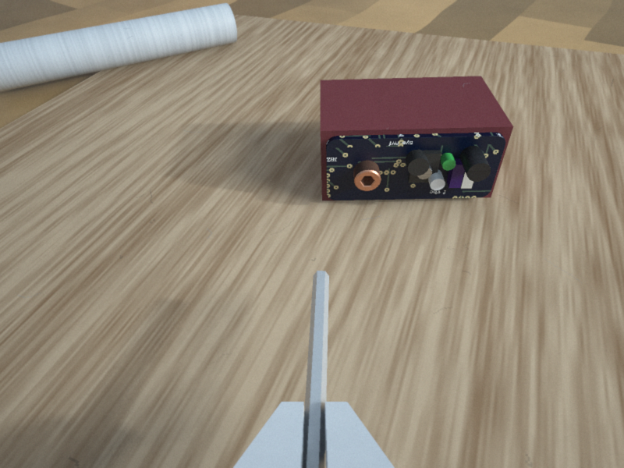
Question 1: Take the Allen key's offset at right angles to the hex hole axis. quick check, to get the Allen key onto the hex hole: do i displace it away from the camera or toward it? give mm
away from the camera, 6.4 mm

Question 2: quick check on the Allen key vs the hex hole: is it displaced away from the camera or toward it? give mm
toward the camera, 6.4 mm

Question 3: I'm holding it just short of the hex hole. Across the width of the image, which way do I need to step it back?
To the right.

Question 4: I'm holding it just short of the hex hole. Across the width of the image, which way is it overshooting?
To the left.

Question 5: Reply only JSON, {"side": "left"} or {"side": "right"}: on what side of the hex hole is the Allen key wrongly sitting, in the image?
{"side": "left"}

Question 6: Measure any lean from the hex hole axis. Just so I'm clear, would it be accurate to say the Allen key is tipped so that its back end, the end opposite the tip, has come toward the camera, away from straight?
Yes
